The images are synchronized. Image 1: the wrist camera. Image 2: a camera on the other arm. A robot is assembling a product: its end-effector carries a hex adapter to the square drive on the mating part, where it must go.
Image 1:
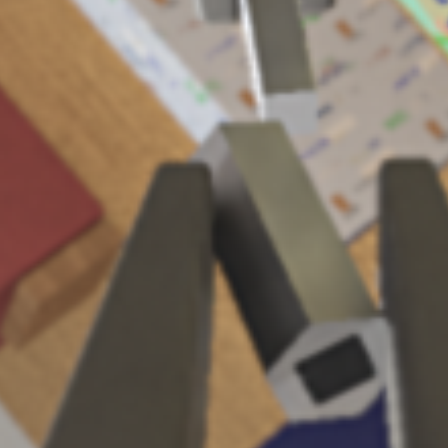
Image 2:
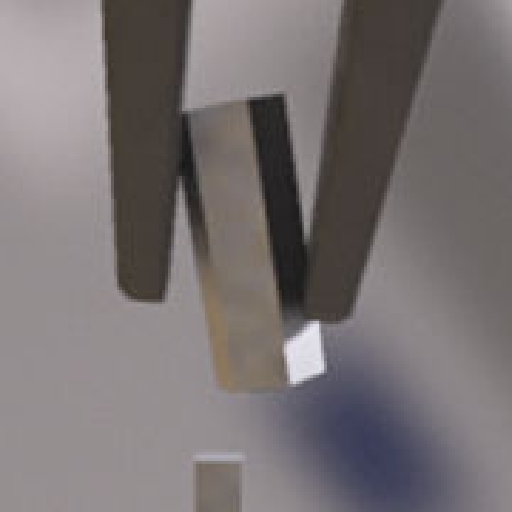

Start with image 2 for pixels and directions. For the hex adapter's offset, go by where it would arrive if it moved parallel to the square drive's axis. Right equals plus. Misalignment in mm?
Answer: 6.6 mm

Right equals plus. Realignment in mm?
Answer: -6.6 mm

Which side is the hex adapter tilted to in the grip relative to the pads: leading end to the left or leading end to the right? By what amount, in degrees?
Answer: right, 17 degrees

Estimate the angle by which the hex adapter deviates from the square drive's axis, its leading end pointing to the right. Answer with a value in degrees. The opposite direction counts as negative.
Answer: 10

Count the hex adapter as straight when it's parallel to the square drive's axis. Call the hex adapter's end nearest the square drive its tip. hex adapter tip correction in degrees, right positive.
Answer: -10

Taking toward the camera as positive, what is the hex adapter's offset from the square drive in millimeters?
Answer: 2.0 mm

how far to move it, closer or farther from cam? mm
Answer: farther, 2.0 mm

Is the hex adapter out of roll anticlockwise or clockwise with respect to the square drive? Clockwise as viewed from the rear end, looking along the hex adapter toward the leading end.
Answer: anticlockwise
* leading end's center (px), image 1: (240, 166)
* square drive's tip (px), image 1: (290, 114)
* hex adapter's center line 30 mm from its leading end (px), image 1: (329, 355)
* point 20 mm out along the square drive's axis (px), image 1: (314, 241)
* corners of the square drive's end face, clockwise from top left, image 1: (261, 95), (318, 90), (318, 132), (263, 138)
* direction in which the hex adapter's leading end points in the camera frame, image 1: [-0.29, -0.57, 0.77]
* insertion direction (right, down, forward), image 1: [-0.12, -0.67, 0.73]
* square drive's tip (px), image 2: (218, 456)
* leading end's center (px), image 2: (270, 380)
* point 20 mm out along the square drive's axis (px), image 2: (218, 297)
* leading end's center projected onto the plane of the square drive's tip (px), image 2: (269, 459)
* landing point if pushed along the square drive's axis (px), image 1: (231, 105)

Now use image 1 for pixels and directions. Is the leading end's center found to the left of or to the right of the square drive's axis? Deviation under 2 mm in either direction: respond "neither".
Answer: left

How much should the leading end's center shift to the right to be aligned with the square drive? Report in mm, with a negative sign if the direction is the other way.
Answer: 6.3
